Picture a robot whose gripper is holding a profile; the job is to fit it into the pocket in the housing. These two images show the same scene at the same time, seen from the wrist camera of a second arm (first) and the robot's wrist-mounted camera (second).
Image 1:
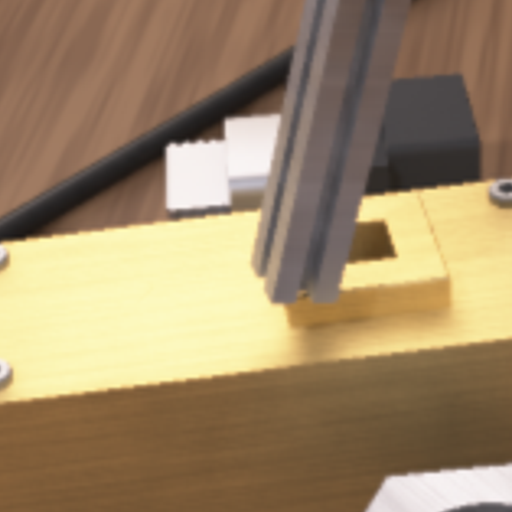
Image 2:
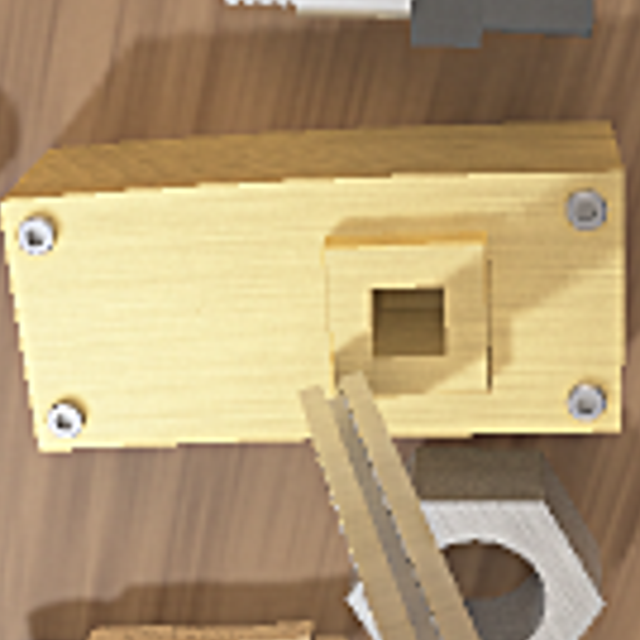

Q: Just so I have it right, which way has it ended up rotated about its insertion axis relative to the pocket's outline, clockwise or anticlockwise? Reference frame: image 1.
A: Anticlockwise
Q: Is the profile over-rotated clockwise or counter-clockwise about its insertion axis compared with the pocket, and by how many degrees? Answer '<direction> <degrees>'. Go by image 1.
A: counter-clockwise 11
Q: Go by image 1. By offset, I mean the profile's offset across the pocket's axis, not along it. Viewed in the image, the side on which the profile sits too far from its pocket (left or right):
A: Left
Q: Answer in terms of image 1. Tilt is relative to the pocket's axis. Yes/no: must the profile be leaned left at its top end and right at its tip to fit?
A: yes
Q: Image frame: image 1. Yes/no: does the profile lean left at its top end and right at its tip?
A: no
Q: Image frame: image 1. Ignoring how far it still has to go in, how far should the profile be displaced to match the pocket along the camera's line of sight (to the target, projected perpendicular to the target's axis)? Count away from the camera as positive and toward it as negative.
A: +13.7 mm
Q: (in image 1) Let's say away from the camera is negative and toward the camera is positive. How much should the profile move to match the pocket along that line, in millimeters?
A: -13.7 mm
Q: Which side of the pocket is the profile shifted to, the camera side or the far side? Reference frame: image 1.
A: The camera side, 13.7 mm.
